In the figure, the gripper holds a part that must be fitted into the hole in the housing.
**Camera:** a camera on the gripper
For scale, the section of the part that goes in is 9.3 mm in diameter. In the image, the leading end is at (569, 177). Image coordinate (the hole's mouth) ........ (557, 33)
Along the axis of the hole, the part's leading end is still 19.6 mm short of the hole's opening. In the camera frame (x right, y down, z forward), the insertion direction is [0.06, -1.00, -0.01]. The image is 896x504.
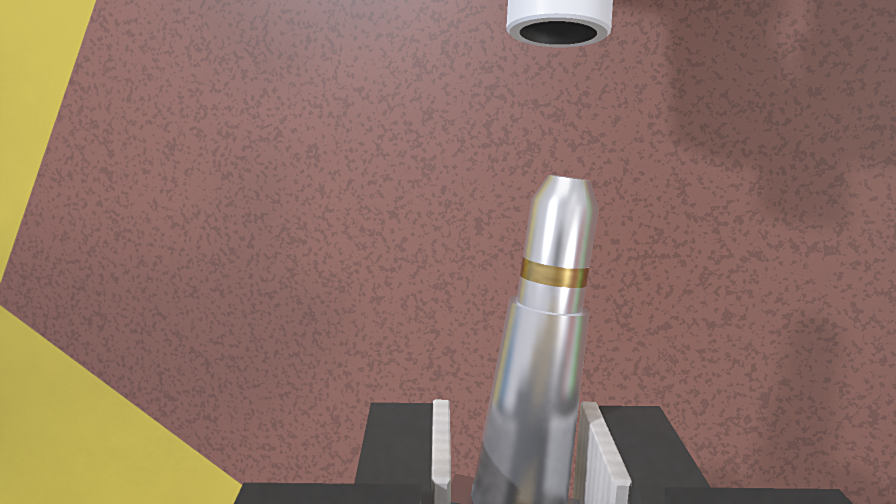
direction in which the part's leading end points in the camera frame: [0.13, -0.98, -0.15]
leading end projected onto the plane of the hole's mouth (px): (577, 33)
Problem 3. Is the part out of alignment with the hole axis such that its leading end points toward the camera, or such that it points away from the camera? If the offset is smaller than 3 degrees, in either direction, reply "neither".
toward
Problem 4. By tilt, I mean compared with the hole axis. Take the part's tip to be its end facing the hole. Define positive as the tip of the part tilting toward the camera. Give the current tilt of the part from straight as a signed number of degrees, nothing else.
7
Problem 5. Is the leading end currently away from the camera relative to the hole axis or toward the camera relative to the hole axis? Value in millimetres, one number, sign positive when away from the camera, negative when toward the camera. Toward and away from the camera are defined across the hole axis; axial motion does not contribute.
-0.1
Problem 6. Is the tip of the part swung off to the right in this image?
Yes.
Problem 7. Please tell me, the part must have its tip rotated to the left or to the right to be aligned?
To the left.
